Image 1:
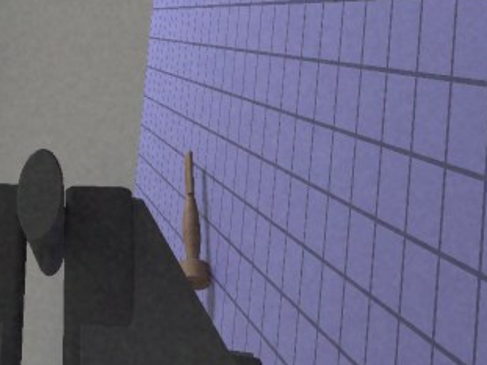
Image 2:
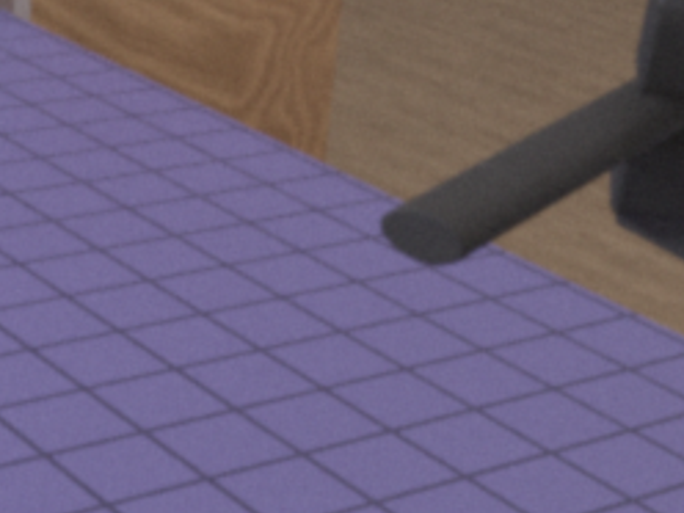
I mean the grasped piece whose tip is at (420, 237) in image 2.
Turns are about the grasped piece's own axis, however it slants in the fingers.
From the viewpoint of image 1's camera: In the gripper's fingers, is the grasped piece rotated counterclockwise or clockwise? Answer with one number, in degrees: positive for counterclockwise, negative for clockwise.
-4

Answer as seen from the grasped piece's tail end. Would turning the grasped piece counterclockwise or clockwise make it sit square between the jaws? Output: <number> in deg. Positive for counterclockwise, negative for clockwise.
4

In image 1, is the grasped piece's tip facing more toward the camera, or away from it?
Away
